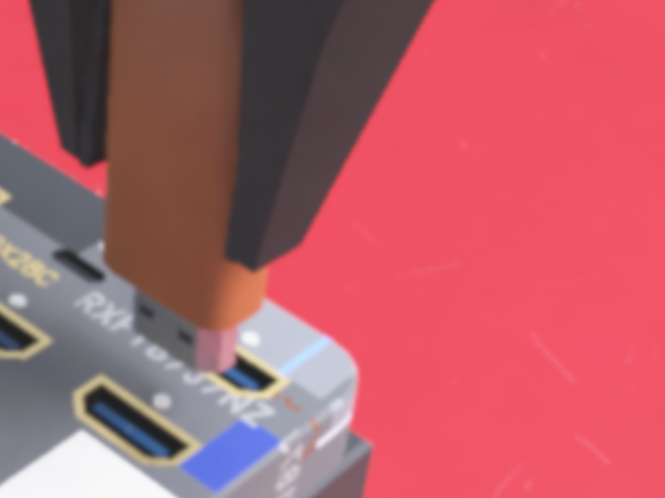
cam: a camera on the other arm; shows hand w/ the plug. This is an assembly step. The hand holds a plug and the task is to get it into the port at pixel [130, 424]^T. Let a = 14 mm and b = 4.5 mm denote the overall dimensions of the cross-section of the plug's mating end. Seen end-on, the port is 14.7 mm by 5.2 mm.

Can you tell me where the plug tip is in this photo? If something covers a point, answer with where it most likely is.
(177,344)
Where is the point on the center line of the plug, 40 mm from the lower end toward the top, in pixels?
(199,43)
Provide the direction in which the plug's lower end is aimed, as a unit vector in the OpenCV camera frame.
[-0.08, 0.79, 0.60]
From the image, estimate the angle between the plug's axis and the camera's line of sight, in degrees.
50.2°
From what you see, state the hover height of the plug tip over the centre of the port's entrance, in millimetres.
8.0 mm
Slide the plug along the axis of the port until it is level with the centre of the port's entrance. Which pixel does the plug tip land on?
(172,394)
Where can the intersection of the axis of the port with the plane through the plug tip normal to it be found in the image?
(133,374)
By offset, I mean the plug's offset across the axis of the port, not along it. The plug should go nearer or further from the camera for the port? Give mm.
Nearer, 5.6 mm.
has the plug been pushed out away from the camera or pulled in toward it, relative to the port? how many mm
pushed out away from the camera, 5.6 mm
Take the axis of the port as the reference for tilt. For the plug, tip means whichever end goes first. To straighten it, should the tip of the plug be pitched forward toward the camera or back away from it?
The tip should be pitched back away from the camera.
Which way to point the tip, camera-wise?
Away from the camera.
